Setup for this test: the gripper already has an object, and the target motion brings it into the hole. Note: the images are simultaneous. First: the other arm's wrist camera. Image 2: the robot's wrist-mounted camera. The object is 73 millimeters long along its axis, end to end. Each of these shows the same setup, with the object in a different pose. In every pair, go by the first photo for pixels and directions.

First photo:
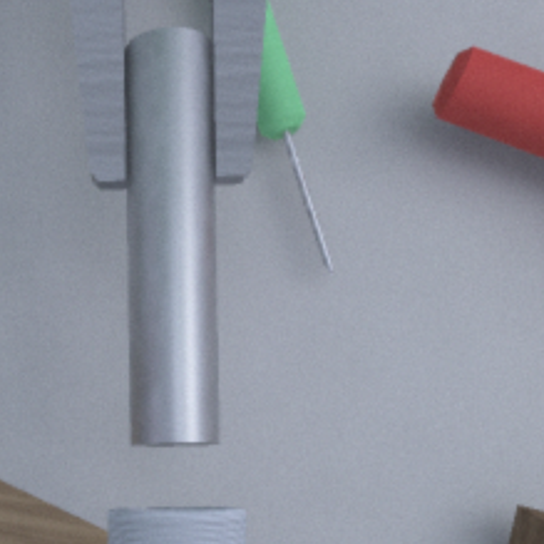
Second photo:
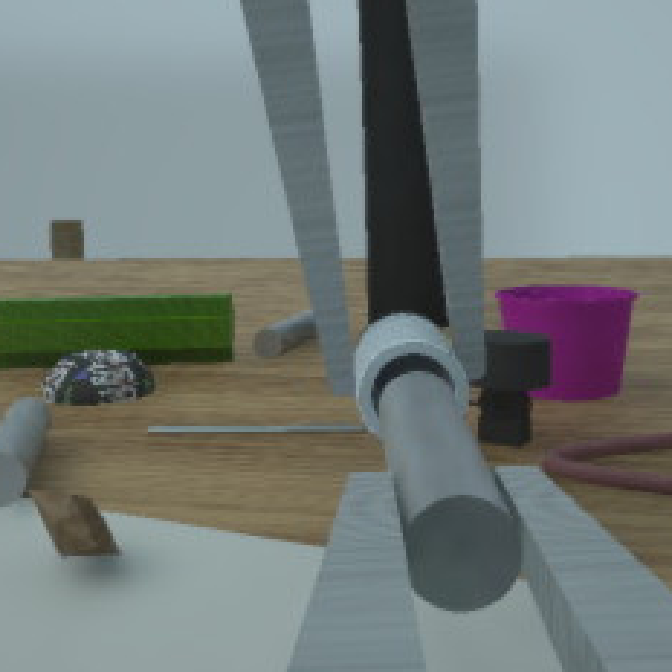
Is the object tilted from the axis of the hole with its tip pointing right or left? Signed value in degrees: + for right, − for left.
0

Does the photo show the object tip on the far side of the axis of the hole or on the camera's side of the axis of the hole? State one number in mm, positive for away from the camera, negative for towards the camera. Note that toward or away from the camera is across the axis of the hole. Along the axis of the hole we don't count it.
0.0

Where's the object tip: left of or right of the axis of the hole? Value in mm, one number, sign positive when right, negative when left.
0.0

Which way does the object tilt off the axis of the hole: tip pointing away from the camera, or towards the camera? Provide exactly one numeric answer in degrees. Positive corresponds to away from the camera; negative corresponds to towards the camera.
0
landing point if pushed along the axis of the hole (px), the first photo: (175, 508)
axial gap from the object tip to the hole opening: 11.6 mm

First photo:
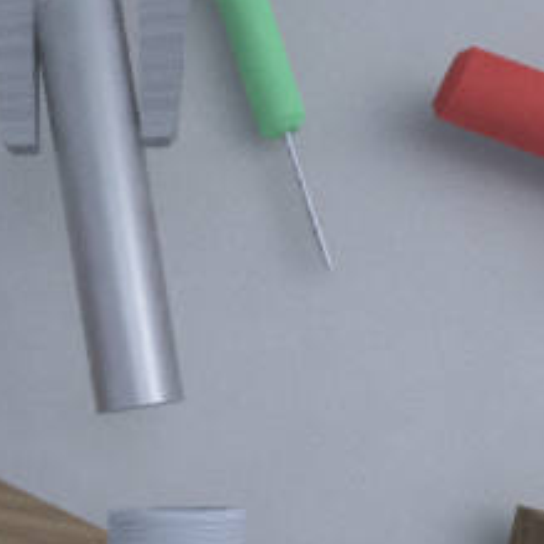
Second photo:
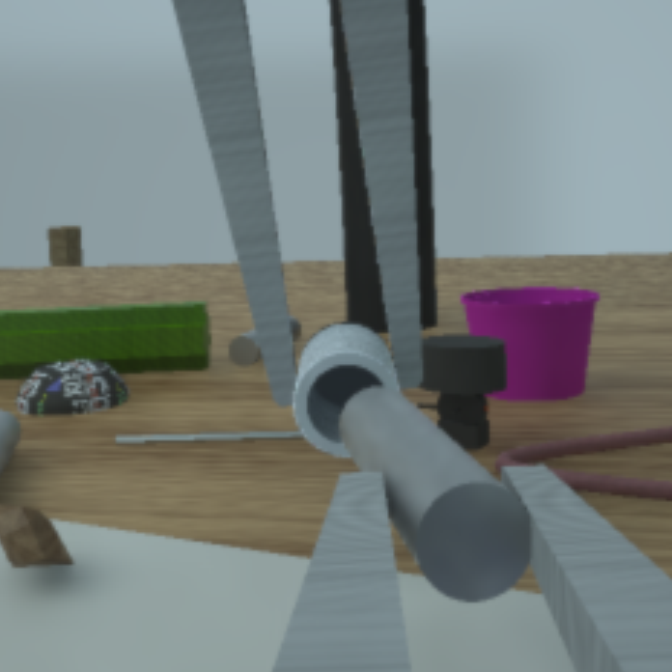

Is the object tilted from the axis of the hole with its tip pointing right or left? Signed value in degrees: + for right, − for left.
+8

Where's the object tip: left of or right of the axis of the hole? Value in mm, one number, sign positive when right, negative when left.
-6.2

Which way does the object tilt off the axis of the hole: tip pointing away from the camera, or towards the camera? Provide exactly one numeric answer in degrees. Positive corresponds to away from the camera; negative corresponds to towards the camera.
+3
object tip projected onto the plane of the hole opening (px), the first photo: (141, 509)
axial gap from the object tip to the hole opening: 18.6 mm

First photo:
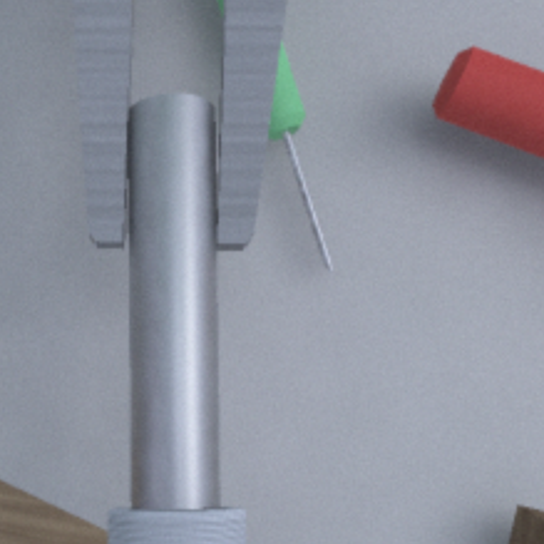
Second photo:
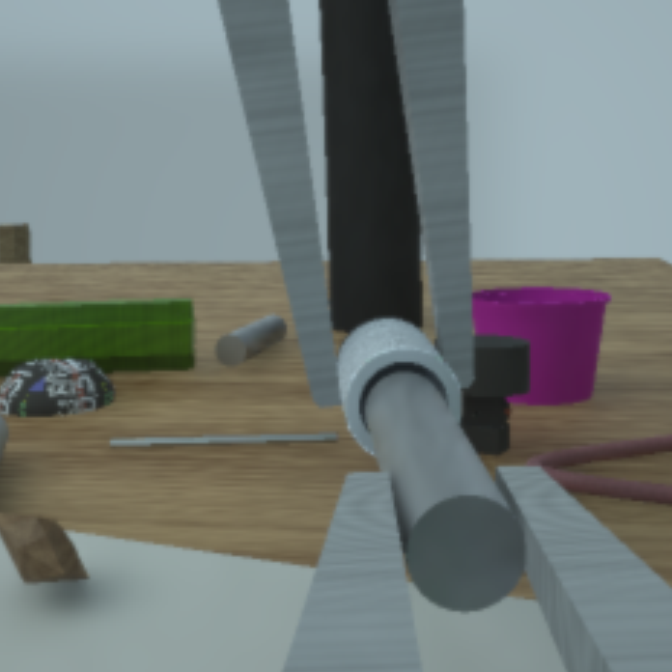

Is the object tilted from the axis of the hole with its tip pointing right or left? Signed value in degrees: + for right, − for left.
0

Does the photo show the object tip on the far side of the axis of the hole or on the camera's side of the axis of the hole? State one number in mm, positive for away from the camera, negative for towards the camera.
+0.9

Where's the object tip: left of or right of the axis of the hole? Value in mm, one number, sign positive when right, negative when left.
0.0

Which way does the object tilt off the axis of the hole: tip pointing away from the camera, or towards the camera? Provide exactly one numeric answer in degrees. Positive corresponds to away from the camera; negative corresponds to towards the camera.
0
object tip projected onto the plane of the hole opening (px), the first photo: (175, 508)
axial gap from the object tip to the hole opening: 0.2 mm

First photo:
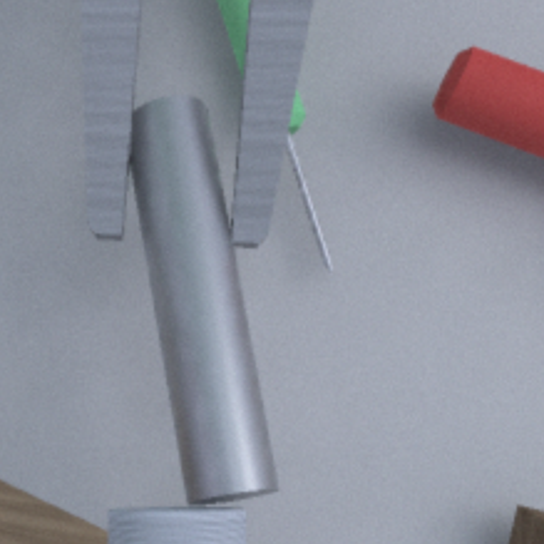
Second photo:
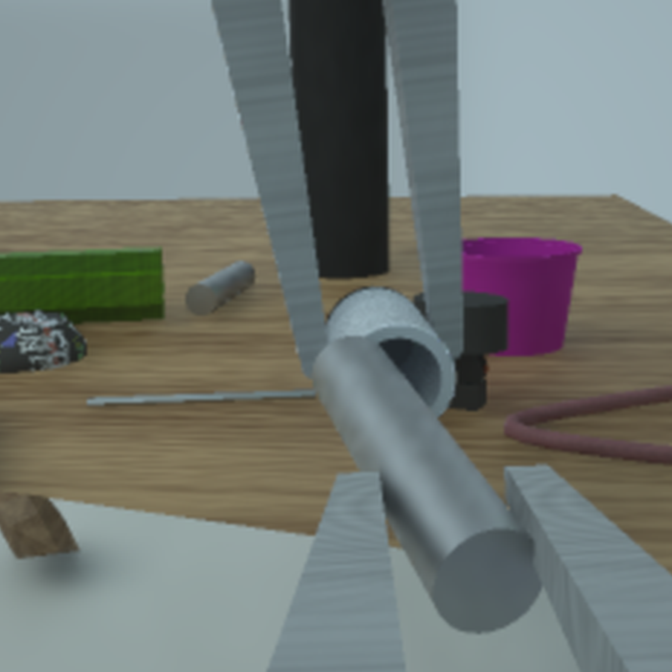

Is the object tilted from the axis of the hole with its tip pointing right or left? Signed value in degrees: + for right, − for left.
+9

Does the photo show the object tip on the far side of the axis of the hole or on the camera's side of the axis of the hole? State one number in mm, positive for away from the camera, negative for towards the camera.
-2.7

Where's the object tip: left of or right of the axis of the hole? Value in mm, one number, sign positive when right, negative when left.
+10.1

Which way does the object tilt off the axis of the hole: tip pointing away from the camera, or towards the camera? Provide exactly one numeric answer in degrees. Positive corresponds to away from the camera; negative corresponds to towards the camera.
-6
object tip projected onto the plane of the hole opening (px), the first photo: (233, 508)
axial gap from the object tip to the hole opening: 2.0 mm

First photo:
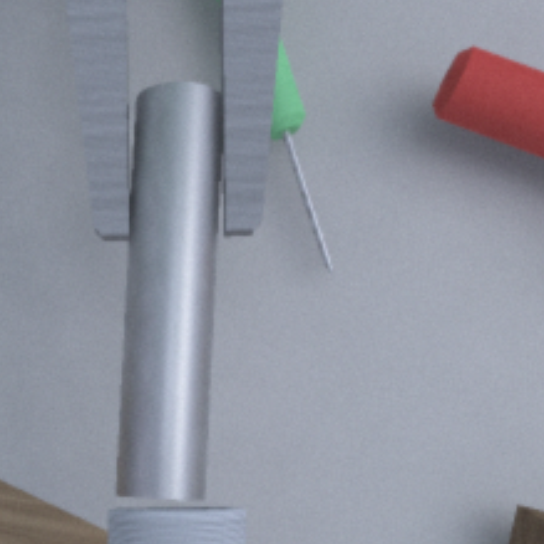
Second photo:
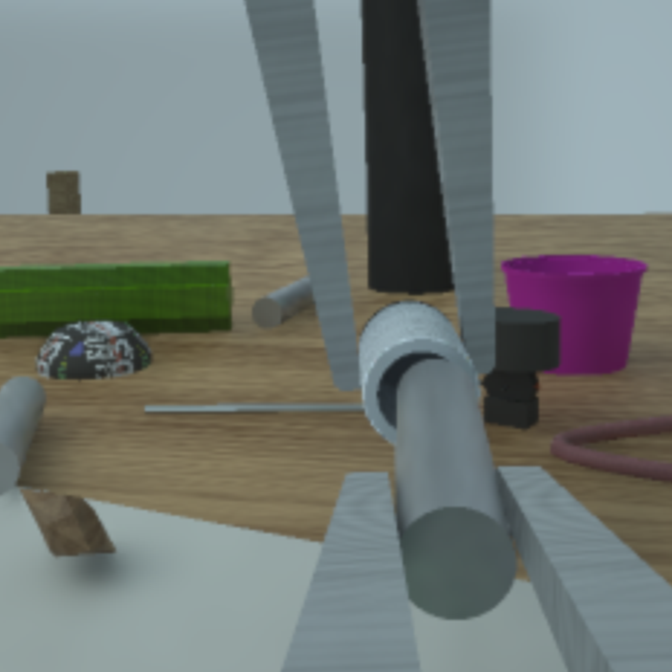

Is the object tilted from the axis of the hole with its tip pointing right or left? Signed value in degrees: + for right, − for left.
-4

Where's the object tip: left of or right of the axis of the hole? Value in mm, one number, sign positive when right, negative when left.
-2.8
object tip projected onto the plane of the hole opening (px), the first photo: (160, 508)
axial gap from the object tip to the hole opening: 1.9 mm
